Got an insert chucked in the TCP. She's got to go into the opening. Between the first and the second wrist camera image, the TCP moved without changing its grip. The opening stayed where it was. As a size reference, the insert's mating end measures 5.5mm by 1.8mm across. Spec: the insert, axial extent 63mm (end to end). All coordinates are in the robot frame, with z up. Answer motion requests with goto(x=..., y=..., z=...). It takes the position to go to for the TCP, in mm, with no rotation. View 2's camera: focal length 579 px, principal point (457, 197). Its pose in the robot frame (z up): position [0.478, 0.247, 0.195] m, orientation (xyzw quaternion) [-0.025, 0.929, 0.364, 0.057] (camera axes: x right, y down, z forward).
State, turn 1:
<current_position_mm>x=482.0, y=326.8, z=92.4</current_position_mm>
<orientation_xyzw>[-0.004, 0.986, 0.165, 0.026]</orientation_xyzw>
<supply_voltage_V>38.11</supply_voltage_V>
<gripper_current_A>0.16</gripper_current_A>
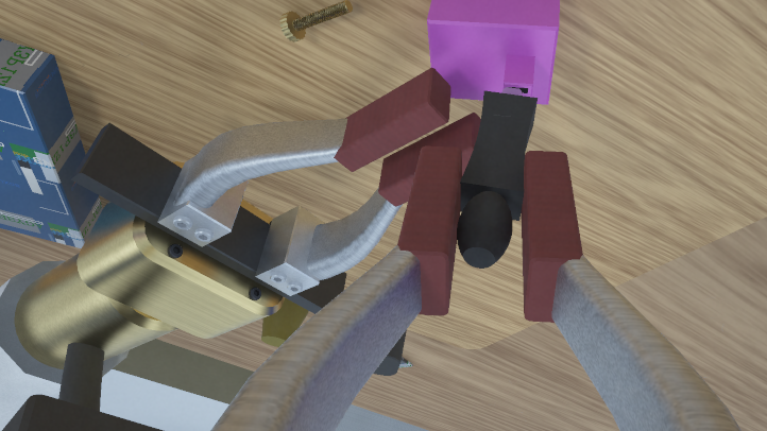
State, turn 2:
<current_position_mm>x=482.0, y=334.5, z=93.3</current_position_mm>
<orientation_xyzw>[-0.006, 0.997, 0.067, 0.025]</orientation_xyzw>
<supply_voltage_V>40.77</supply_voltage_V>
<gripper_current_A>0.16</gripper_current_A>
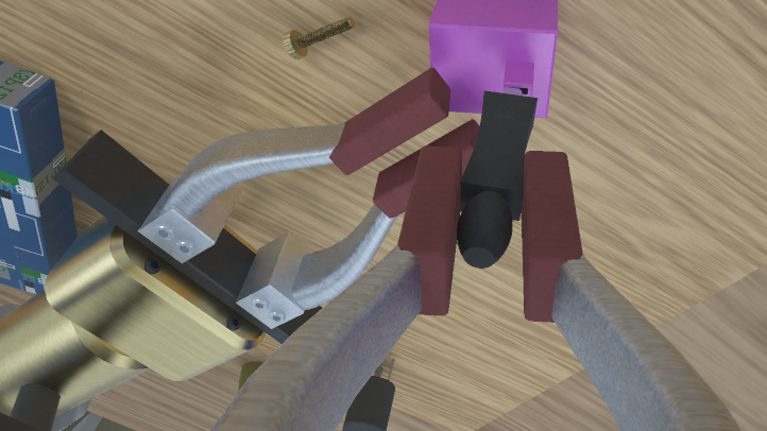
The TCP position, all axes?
x=482.0, y=334.5, z=93.3

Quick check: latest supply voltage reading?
40.77 V

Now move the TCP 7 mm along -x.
goto(x=475.0, y=334.5, z=93.3)

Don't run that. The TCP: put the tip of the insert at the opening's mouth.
goto(x=480.6, y=335.1, z=92.6)
